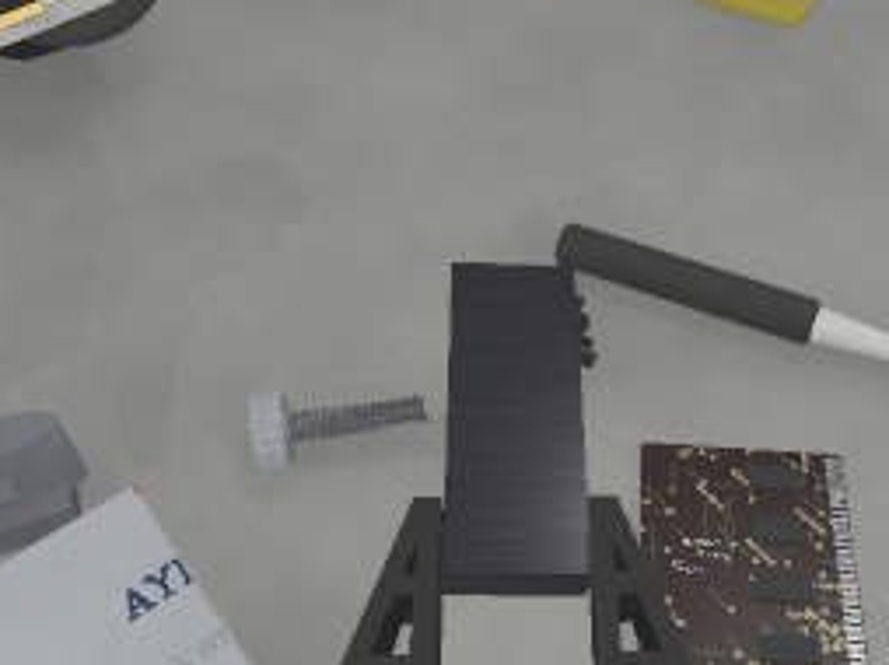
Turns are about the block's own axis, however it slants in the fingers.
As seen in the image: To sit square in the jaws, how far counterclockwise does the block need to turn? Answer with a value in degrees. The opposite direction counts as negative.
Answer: +5.0
